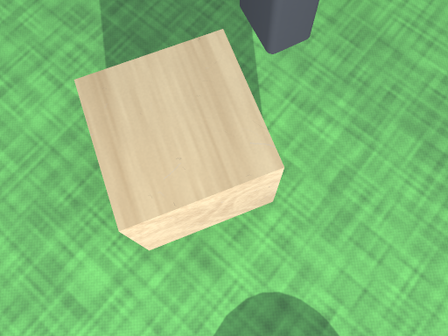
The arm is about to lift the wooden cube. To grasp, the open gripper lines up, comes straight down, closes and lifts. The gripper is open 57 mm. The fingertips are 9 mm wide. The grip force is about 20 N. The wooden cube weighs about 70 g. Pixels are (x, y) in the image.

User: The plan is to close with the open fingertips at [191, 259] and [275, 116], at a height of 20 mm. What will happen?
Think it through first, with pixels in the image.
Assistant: Way in: clear.
The fingers overlap it by 29 mm from their tips.
They meet a corner or a slope.
That's too steep for friction to hold.
Answer: It slips out as the fingers close.
